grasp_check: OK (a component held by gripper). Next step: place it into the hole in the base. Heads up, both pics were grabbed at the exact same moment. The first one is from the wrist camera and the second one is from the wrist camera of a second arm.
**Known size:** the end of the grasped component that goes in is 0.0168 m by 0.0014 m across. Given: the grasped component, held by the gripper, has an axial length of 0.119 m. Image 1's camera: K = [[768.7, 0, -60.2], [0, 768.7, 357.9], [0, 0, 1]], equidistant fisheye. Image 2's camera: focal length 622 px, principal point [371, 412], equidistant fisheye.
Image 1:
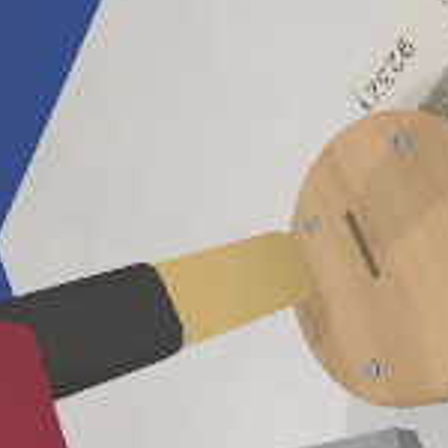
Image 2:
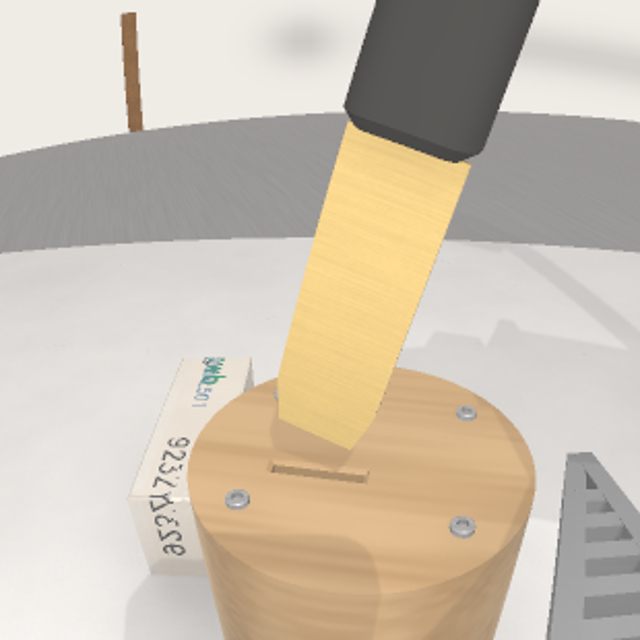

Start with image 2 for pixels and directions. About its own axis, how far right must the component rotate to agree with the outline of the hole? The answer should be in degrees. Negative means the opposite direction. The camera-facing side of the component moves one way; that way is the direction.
9
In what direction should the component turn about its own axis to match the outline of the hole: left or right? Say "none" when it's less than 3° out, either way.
Right
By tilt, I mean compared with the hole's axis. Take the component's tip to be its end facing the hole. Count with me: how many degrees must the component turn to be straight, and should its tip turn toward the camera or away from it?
3 degrees, toward the camera.
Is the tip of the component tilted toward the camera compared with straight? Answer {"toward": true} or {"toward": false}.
{"toward": false}
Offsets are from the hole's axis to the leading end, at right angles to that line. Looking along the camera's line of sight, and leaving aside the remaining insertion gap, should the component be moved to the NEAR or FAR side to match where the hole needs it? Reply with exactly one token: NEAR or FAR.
FAR
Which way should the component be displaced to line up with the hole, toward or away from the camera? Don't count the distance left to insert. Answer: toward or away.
away
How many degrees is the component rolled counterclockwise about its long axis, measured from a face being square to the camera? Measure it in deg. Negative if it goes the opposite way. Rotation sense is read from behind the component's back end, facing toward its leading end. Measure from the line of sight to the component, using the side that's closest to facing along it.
-10
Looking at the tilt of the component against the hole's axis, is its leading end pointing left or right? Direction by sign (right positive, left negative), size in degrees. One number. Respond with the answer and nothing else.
-15
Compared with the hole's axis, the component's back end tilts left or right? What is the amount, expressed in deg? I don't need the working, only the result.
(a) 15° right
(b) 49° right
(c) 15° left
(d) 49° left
a
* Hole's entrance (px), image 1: [359, 243]
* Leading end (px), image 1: [306, 260]
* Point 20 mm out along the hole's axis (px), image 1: [303, 238]
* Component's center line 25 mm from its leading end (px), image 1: [240, 282]
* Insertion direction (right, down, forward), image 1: [0.94, -0.04, 0.33]
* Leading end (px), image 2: [315, 433]
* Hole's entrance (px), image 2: [317, 470]
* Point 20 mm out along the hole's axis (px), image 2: [314, 380]
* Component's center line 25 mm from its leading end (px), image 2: [356, 302]
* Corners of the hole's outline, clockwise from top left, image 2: [273, 461], [365, 472], [363, 480], [270, 469]
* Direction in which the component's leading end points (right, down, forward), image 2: [-0.29, 0.76, 0.58]
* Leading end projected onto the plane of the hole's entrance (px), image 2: [317, 494]
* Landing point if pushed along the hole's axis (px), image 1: [344, 262]
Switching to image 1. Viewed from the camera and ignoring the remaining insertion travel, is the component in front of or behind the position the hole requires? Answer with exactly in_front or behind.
behind
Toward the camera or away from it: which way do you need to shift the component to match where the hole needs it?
Toward
